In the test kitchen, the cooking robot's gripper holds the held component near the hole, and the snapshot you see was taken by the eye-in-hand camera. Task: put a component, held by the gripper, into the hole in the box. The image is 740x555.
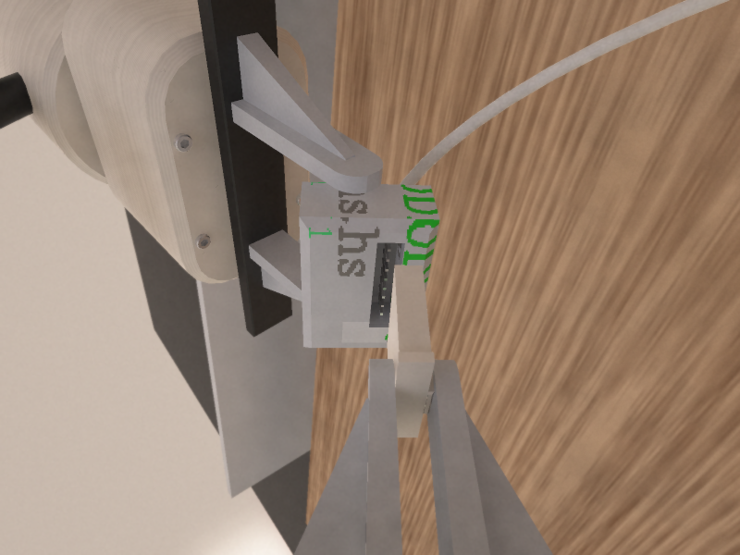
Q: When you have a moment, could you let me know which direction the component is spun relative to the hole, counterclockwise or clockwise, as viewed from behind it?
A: Counterclockwise
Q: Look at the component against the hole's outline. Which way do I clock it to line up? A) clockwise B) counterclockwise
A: A
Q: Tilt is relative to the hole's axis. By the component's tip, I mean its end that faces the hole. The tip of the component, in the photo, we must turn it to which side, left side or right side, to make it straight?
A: left
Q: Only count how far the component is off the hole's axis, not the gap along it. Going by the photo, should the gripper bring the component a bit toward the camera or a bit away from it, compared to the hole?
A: A bit away from the camera, 4.1 mm.
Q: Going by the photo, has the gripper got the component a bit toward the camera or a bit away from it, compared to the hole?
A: A bit toward the camera, 4.1 mm.
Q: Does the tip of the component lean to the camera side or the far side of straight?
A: It leans to the camera side, by 5°.
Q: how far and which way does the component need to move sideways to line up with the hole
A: 3.4 mm left
